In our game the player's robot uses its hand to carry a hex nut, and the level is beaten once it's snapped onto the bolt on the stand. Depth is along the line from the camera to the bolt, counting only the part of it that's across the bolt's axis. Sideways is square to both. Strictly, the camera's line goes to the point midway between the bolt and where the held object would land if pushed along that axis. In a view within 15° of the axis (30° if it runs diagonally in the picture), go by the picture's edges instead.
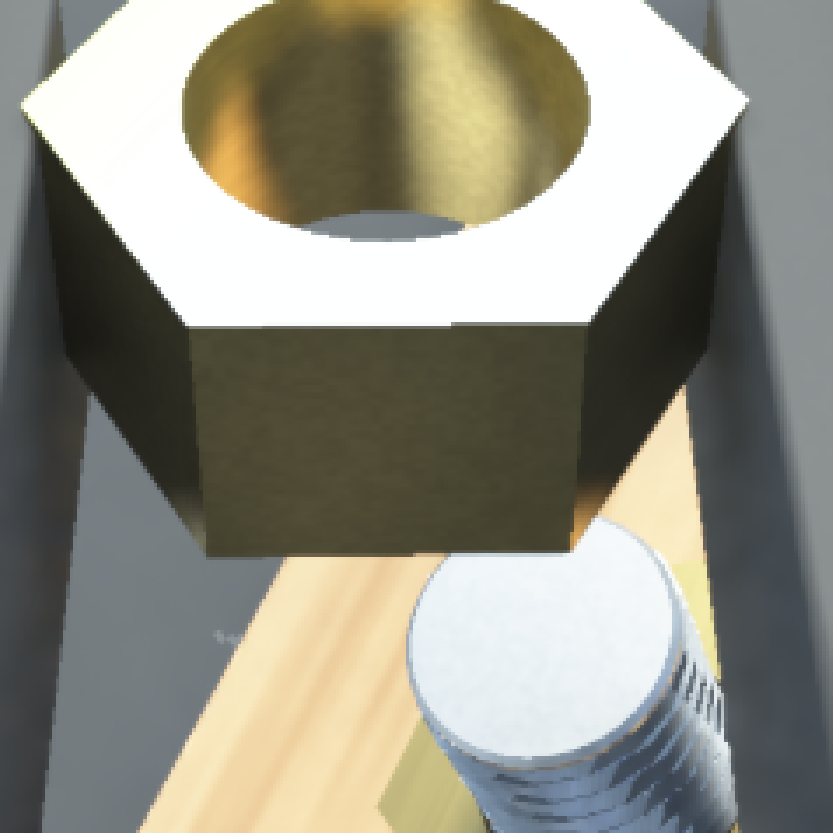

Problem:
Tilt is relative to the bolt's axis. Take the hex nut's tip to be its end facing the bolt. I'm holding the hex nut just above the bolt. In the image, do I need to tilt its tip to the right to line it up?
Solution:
Yes

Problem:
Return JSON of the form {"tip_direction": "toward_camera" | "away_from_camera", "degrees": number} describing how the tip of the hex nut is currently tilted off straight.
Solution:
{"tip_direction": "toward_camera", "degrees": 5}
